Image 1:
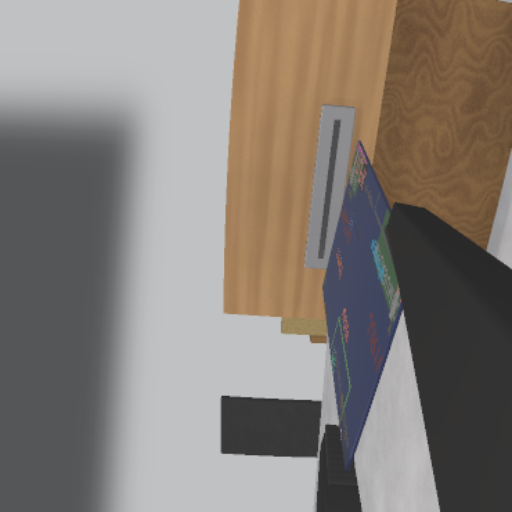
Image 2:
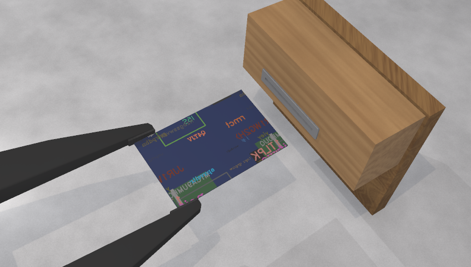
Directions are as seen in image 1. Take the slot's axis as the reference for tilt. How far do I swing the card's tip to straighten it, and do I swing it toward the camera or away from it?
3°, toward the camera

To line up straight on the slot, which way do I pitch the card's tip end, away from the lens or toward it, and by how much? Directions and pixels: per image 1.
Toward the lens, 3°

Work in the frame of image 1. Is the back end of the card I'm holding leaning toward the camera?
Yes.

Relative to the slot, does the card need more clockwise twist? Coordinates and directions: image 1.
No.

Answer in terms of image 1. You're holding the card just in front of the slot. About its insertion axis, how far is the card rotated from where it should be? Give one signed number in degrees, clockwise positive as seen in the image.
+6°

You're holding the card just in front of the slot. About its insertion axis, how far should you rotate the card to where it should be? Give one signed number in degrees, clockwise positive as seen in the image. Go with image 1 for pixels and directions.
-6°

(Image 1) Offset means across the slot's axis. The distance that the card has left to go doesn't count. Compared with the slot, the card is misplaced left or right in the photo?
Right

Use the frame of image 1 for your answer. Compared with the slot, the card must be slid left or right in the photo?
Left
